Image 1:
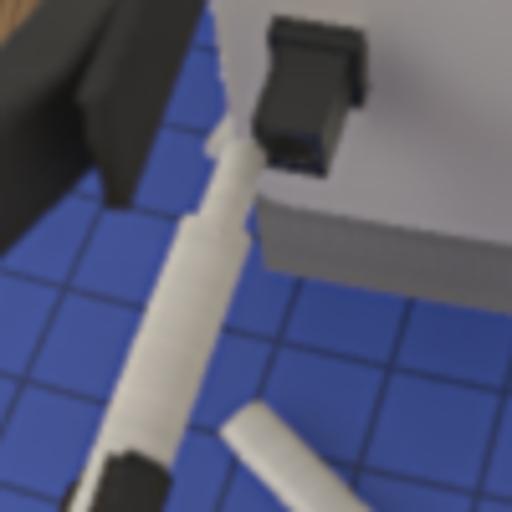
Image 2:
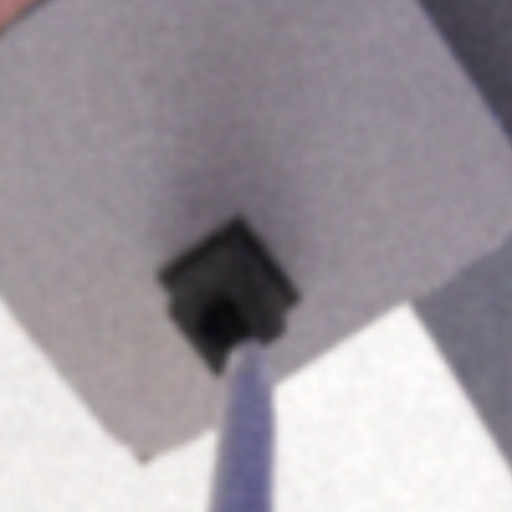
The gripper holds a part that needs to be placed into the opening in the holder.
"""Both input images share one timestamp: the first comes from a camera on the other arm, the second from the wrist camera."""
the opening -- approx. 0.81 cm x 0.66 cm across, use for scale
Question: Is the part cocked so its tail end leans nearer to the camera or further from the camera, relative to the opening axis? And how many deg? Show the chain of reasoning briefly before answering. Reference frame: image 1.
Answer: If it were straight, the part would be seen about 56° from end-on
It's seen about 53° from end-on
Its tail end leans 56 - 53 = 3° nearer to the camera, so its tip points further from the camera
=> 3° nearer
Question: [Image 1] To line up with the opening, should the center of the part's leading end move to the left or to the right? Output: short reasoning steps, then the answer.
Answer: Tip at (246, 154), opening at (288, 151)
Gap along the axis ≈ 2.2 mm
Pushed straight in, it lands at (249, 144)
Its miss has a component of 39.1 px to the left
Scale that way ≈ 6.11 px/mm
Offset = 39.1 / 6.11 = 6.4 mm
=> Right
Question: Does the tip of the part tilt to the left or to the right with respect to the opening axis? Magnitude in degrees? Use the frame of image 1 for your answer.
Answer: 1° right
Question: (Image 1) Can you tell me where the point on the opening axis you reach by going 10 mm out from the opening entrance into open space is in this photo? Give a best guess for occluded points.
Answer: (272, 199)
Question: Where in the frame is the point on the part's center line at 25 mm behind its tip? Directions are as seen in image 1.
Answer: (200, 274)
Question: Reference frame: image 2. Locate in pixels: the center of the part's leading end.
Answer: (254, 364)
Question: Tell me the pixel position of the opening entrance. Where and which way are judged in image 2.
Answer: (226, 322)
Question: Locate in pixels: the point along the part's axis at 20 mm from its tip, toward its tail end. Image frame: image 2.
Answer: (249, 421)
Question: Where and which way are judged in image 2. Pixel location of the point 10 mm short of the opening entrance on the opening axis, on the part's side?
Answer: (225, 345)
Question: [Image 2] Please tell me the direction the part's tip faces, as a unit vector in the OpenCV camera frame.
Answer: [0.06, -0.48, 0.88]
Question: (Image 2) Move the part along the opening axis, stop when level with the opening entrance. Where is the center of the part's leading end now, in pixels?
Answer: (254, 359)
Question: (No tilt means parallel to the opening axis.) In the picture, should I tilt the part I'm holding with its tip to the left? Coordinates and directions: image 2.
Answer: Yes
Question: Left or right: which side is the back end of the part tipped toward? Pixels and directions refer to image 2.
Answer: Left
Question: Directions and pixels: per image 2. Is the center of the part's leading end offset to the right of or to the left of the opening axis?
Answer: Right
